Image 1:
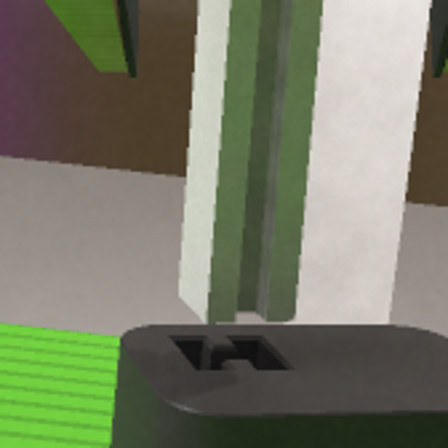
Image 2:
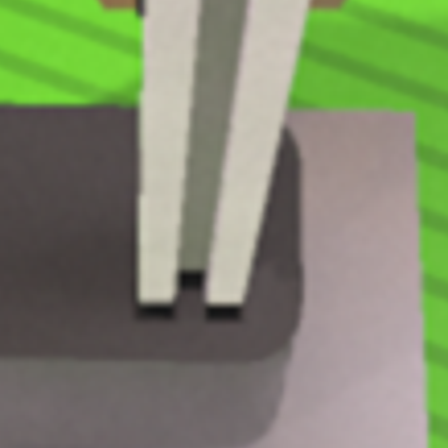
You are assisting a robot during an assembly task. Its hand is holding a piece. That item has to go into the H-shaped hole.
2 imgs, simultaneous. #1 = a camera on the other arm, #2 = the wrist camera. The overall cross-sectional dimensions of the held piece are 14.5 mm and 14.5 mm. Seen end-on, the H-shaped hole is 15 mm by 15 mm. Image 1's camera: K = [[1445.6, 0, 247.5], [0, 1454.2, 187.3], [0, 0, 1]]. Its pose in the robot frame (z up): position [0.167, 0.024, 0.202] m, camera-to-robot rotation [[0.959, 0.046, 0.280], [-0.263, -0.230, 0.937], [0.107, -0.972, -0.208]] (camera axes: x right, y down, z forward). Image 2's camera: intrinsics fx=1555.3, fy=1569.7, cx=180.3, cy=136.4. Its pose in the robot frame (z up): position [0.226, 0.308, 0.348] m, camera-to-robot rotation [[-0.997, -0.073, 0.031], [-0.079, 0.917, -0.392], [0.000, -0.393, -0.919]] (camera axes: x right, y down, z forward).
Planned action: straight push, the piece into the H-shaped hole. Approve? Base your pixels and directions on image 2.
Yes. It's lined up and straight, so guide it straight in.
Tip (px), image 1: x=235, y=307
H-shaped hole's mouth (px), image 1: x=230, y=352
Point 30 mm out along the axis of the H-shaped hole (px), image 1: x=251, y=167
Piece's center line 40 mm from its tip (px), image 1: x=255, y=56
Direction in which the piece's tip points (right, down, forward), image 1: [-0.08, 0.97, 0.22]
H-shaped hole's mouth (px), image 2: x=190, y=268
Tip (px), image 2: x=190, y=252
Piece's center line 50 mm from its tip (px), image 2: x=206, y=108
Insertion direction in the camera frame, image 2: [0.00, 0.39, 0.92]
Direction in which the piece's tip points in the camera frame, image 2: [-0.03, 0.39, 0.92]
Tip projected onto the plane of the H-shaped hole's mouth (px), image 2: x=190, y=268
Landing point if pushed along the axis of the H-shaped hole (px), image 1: x=230, y=351
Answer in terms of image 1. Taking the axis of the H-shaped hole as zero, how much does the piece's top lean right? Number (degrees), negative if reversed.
-2
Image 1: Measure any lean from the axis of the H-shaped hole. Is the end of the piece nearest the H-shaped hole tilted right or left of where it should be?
right
